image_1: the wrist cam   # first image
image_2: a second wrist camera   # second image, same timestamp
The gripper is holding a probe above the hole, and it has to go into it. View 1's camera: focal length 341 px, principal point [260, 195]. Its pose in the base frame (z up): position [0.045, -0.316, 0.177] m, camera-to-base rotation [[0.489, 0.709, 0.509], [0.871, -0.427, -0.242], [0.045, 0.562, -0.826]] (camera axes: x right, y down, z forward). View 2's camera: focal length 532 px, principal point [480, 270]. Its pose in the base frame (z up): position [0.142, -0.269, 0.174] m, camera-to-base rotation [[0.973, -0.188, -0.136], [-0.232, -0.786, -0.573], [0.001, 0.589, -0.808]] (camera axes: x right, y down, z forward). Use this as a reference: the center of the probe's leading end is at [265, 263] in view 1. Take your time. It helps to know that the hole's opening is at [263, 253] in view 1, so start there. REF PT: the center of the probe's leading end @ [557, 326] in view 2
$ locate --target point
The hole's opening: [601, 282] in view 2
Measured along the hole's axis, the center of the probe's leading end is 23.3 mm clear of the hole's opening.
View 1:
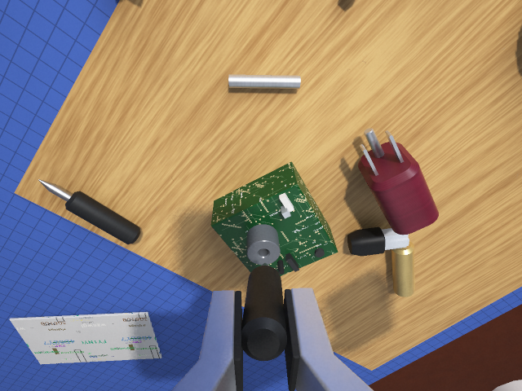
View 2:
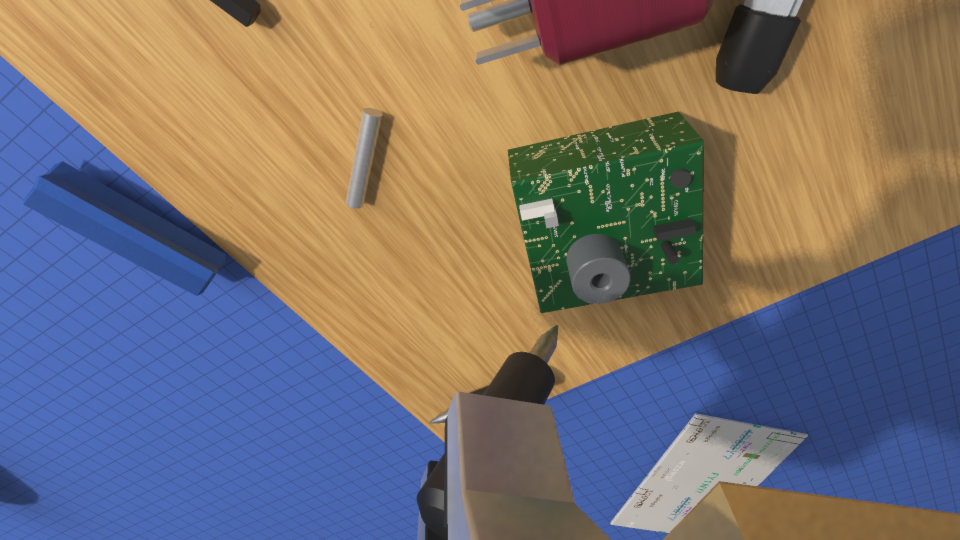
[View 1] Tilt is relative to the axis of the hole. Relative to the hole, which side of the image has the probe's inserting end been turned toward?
Right
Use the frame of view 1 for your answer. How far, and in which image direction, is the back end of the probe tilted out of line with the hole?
2° to the left
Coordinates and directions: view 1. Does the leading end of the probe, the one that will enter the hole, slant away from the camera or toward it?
away
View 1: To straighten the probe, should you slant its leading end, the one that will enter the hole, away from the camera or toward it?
toward
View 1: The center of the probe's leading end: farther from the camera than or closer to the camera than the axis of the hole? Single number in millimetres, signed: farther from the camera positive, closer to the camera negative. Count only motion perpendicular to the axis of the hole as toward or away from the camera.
-16.6
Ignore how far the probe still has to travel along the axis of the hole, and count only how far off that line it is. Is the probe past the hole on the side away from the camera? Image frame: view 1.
No
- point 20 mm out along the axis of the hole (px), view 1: [265, 283]
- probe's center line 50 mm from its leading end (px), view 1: [263, 324]
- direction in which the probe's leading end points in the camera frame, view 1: [0.02, -0.14, 0.99]
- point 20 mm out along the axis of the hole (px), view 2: [615, 328]
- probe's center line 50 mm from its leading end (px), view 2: [467, 479]
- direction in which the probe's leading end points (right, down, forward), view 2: [0.44, -0.48, 0.76]
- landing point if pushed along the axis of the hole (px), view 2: [547, 271]
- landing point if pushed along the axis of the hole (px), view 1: [262, 228]
